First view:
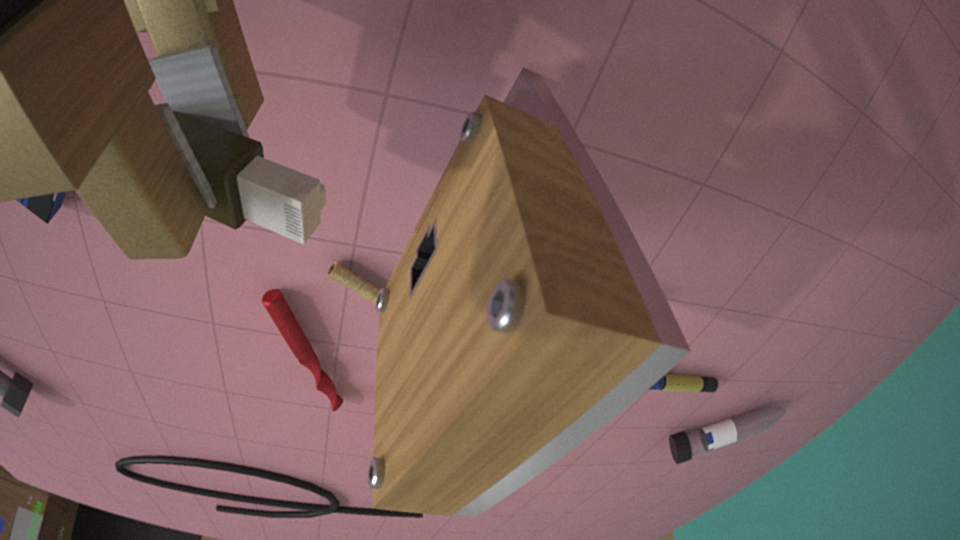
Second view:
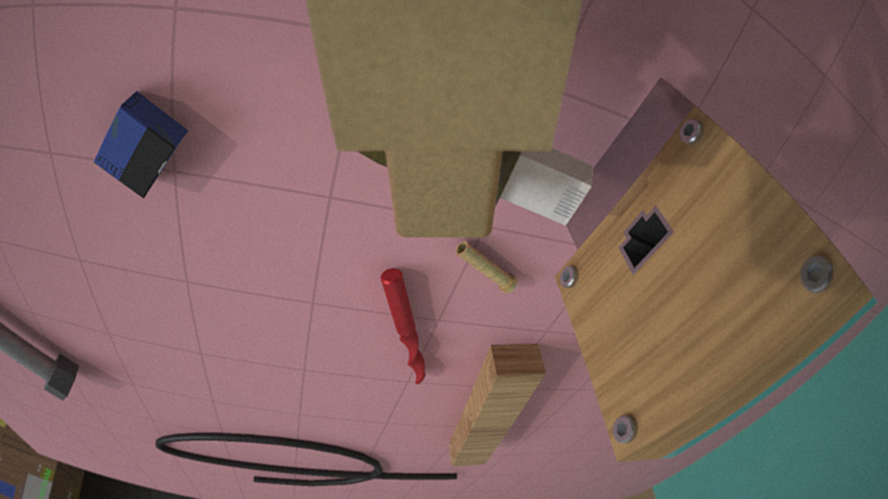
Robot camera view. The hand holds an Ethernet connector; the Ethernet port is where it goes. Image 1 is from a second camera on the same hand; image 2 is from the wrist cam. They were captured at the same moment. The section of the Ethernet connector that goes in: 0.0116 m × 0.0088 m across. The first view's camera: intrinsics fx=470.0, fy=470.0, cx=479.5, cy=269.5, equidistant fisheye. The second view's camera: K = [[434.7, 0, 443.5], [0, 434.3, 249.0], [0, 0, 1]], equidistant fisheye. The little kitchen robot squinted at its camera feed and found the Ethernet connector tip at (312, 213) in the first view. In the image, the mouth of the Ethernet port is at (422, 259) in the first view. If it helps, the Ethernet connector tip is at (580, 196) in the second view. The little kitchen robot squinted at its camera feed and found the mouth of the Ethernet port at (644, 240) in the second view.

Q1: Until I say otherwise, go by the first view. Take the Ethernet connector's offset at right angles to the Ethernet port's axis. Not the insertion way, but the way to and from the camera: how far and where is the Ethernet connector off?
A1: 2 mm too close to the camera

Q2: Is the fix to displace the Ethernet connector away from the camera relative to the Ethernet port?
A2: Yes

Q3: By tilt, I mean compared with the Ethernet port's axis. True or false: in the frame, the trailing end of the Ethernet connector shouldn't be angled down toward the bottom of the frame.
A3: False

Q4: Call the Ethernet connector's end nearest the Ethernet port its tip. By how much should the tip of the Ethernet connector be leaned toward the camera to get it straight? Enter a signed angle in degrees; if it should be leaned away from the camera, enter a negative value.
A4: -22°

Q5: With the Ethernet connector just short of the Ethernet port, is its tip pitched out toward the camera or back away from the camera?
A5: Out toward the camera

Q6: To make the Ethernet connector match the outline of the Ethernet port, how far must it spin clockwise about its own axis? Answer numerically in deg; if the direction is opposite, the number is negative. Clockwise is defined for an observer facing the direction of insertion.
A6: -13
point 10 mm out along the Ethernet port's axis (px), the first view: (375, 245)
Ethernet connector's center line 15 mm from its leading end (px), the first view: (249, 187)
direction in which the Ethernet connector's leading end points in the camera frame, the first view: [0.93, 0.37, -0.01]
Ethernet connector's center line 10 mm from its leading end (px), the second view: (534, 176)
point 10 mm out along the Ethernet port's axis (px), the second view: (616, 227)
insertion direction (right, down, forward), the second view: [0.89, 0.27, 0.37]
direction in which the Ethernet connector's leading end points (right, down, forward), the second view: [0.93, 0.37, -0.01]
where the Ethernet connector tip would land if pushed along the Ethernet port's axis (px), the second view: (653, 231)
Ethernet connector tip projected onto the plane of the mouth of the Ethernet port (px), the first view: (428, 248)
